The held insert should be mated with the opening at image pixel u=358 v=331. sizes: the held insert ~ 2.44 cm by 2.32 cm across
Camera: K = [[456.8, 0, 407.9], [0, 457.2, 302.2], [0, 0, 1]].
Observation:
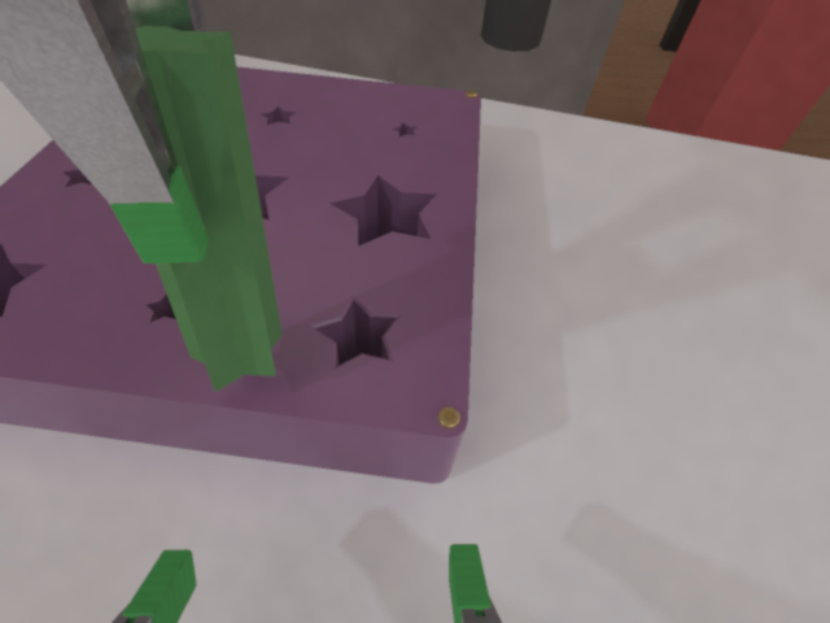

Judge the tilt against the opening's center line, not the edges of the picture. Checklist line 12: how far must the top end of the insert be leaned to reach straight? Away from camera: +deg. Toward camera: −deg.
-9°
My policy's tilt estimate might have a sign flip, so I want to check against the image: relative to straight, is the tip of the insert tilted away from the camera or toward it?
The tip is tilted toward the camera.
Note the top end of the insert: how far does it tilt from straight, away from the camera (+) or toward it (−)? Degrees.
9°
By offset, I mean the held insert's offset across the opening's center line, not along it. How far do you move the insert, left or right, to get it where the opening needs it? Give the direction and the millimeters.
34.4 mm right
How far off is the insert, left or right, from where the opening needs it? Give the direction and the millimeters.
34.4 mm left
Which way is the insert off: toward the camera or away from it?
Toward the camera, 7.1 mm.
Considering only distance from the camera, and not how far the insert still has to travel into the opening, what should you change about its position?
Move it farther from the camera
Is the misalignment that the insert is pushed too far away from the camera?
No
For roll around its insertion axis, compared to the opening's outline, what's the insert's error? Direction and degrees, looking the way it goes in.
Counterclockwise 12°
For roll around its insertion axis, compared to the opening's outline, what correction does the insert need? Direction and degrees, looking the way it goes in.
Clockwise 12°
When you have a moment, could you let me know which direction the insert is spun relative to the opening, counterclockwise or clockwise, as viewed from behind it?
Counterclockwise
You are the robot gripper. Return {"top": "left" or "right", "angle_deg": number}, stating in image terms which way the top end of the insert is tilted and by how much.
{"top": "right", "angle_deg": 4}
